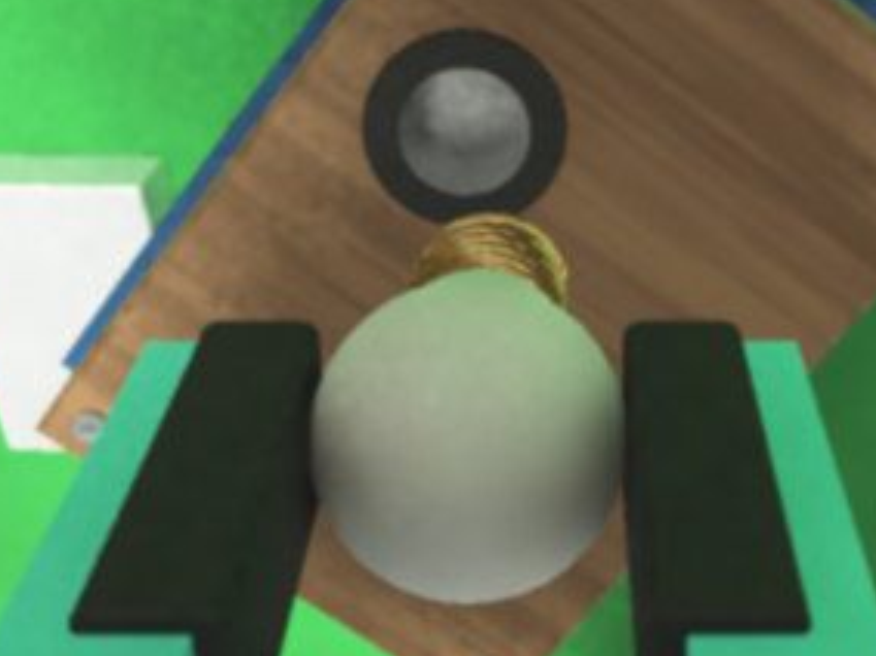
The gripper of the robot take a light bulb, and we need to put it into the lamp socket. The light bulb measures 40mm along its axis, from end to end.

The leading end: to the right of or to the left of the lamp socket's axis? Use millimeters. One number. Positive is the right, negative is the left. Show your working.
Leading end at [491, 283], lamp socket at [464, 132]
Gap along the axis ≈ 43.5 mm
Pushed straight in, it lands at [505, 137]
Its miss has a component of 42.0 px to the right
Scale that way ≈ 8.69 px/mm
Offset = 42.0 / 8.69 = 4.8 mm
Answer: 4.8

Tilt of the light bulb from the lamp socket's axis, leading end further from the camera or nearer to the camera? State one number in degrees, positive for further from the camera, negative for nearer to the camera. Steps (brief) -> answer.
If it were straight, the light bulb would be seen about 23° from end-on
It's seen about 23° from end-on
Its back end leans 23 - 23 = 0°
Answer: 0
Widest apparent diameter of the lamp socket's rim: 131 px
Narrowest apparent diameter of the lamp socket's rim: 124 px
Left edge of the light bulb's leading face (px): [415, 272]
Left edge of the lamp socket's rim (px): [399, 123]
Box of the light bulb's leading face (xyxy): [415, 212, 567, 353]
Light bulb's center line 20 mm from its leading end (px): [477, 384]
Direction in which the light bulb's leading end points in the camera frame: [0.01, -0.32, 0.95]
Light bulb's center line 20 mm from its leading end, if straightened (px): [480, 385]
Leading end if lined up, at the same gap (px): [436, 277]
